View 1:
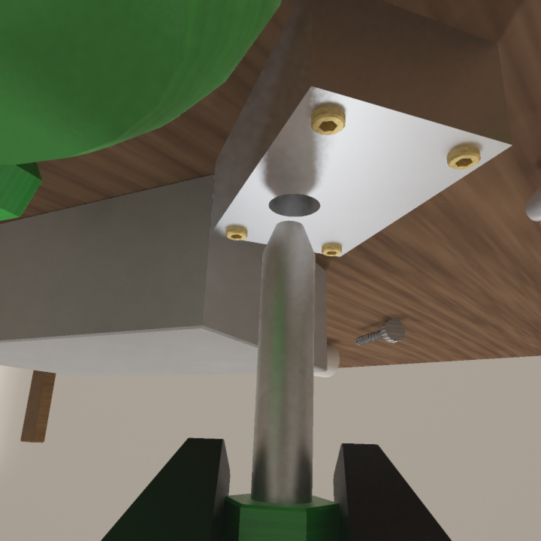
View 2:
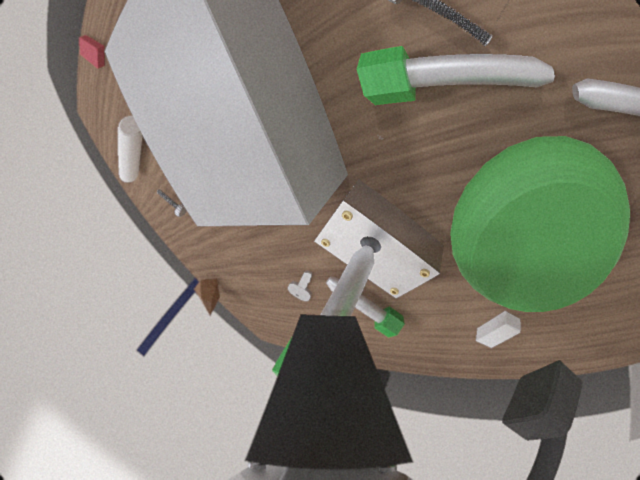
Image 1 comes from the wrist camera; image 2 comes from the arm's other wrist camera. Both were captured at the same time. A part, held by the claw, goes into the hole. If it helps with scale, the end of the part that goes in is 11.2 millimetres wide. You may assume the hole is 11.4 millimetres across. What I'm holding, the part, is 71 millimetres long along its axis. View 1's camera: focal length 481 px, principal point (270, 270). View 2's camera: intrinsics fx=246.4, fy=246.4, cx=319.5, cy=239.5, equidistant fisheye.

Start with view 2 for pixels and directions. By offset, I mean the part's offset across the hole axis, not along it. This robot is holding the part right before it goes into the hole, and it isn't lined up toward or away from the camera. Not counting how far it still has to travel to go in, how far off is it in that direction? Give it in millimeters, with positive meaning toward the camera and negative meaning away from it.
+1 mm
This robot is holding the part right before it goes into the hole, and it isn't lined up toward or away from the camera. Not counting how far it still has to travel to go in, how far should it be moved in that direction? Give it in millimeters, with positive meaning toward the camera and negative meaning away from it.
-1 mm
